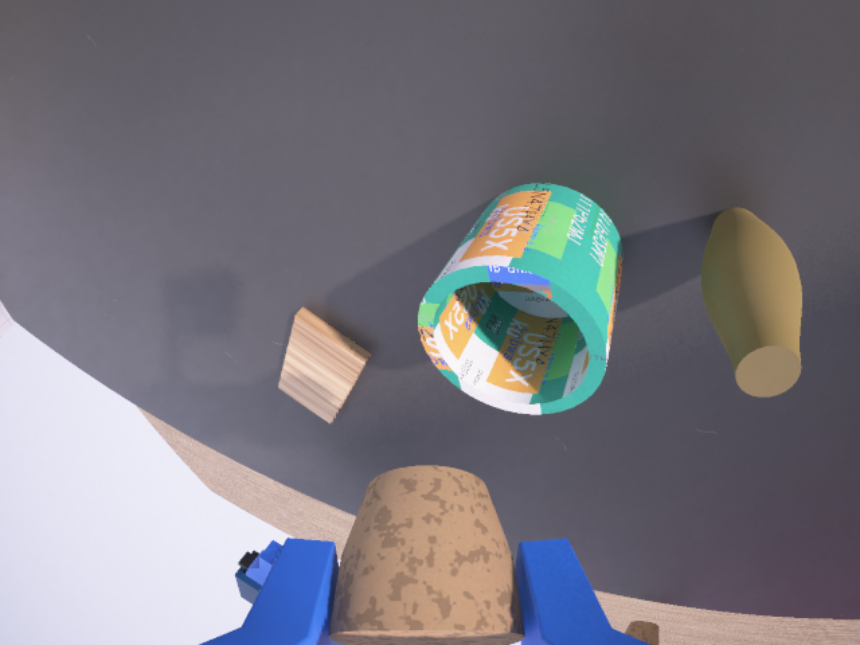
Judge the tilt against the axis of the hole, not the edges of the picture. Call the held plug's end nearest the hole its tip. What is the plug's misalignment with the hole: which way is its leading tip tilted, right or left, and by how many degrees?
Left, 23 degrees

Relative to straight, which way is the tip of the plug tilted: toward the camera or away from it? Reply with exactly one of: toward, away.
away

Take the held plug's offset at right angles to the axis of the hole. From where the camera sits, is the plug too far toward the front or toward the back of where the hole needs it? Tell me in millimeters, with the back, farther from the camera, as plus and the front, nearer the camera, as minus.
+22 mm

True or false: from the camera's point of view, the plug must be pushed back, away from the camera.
False

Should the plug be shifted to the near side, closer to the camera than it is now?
Yes

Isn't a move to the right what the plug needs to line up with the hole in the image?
Yes

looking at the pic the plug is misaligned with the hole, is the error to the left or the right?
to the left
